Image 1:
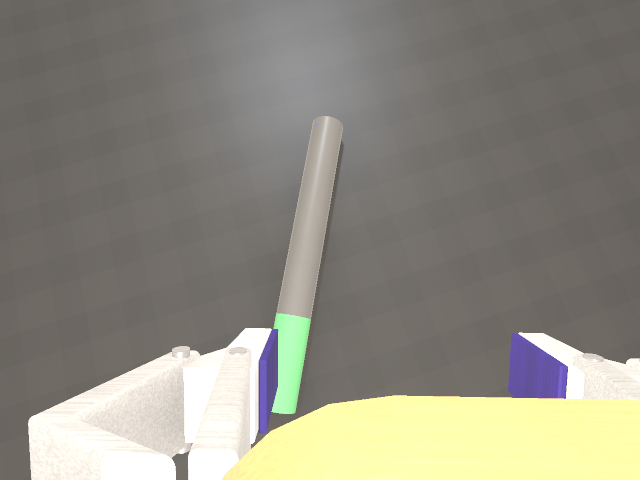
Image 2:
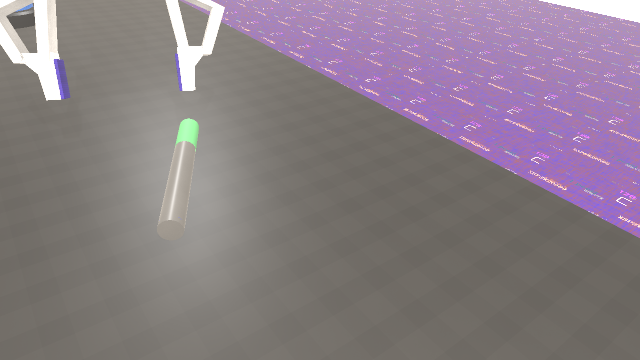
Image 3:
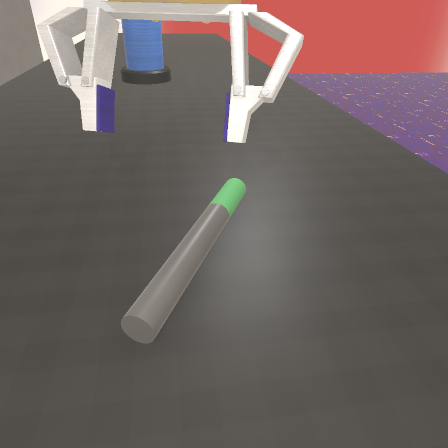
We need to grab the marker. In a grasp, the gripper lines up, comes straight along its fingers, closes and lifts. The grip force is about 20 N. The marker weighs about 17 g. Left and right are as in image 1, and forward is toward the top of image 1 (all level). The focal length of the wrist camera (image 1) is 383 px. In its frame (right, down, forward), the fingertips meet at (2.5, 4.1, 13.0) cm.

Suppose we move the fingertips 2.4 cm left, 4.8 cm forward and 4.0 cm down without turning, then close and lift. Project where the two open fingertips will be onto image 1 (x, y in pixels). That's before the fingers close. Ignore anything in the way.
(238, 248) and (403, 250)

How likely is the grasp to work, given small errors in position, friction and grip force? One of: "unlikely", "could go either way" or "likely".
likely
